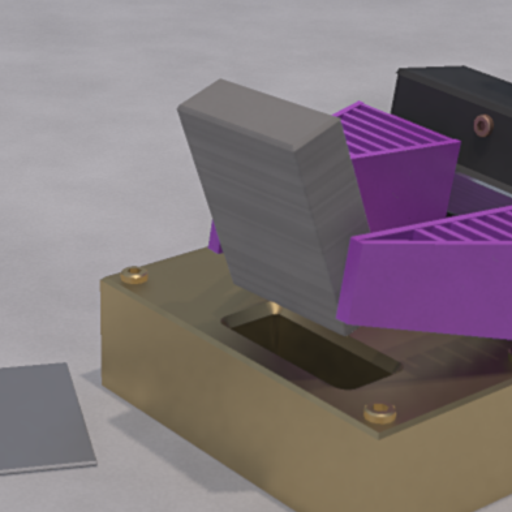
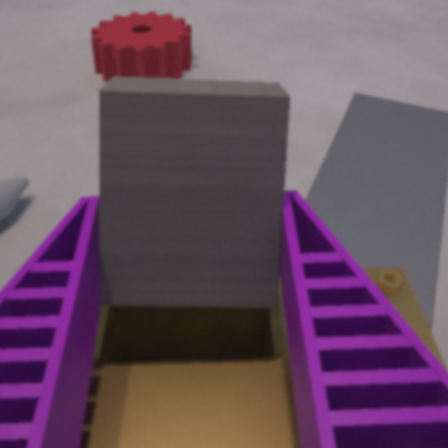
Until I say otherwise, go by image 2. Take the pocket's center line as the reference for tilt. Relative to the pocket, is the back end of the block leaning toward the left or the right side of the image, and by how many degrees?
Toward the right side, 4 degrees
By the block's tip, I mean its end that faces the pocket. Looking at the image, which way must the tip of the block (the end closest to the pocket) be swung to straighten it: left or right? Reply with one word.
right
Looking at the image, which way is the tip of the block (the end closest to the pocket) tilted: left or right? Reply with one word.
left
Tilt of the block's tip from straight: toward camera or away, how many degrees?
Toward, 19°
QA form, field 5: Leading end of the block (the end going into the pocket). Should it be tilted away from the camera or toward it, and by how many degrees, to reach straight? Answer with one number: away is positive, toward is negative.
19°
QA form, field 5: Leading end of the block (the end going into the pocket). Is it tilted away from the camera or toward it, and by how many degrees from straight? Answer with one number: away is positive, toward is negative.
-19°
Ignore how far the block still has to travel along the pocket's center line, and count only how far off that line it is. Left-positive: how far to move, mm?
0.6 mm
